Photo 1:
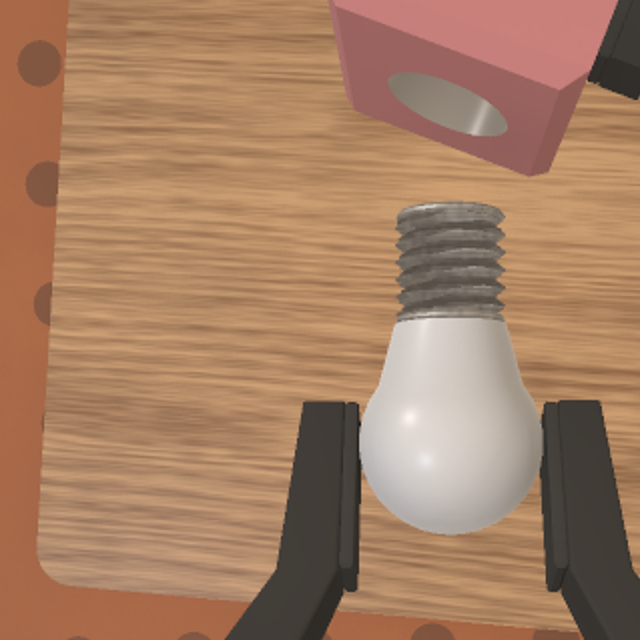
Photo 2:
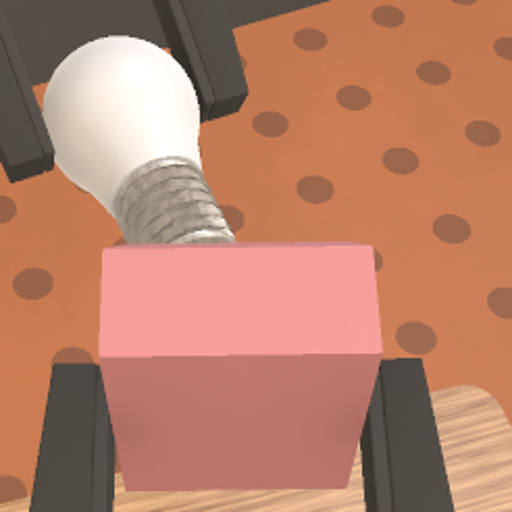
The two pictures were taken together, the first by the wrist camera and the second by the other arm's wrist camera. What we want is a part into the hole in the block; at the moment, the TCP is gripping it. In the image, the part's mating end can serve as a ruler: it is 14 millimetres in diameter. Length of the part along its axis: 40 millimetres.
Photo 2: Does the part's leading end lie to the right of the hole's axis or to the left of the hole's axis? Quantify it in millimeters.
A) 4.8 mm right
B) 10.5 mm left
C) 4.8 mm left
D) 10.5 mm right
C
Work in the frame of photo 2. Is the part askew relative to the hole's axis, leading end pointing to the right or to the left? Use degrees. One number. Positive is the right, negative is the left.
21
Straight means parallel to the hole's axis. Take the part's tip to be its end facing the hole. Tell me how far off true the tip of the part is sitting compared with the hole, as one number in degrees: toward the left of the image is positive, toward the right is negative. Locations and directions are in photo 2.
-21°
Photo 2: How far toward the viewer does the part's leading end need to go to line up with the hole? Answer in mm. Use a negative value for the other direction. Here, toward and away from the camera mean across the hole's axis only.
4.3
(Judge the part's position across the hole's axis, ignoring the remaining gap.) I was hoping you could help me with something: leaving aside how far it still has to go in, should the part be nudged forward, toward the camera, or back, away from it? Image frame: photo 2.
forward
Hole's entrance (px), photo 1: x=447, y=105
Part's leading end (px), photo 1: x=450, y=213
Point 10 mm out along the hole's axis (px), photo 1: x=417, y=181
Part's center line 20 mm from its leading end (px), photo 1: x=450, y=372
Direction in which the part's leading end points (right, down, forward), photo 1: [0.00, -1.00, 0.00]
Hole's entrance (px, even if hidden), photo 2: x=231, y=321
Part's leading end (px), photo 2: x=194, y=268
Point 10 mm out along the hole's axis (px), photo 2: x=230, y=256
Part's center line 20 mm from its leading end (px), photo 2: x=142, y=162
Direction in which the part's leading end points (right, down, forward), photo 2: [0.38, 0.82, -0.43]
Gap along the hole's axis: 11.1 mm
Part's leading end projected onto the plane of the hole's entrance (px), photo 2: x=194, y=339
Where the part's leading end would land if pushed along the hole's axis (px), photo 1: x=482, y=131
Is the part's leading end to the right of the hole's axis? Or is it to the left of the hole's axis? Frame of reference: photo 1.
Right
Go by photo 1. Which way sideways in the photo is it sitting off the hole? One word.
right
